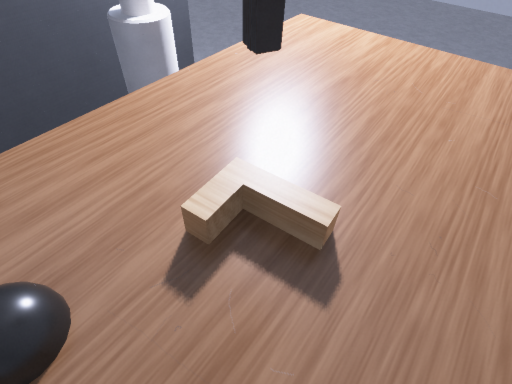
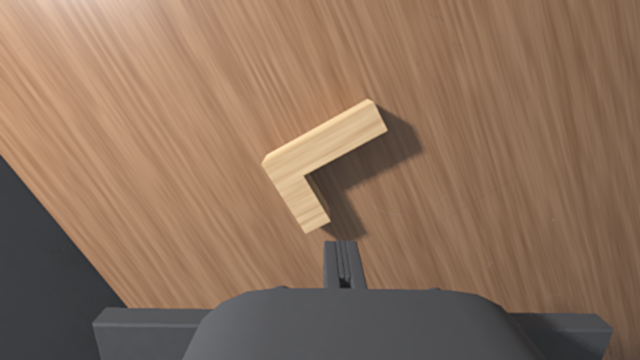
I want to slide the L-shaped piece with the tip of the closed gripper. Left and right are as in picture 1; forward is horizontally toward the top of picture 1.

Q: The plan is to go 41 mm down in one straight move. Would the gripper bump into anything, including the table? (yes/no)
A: no
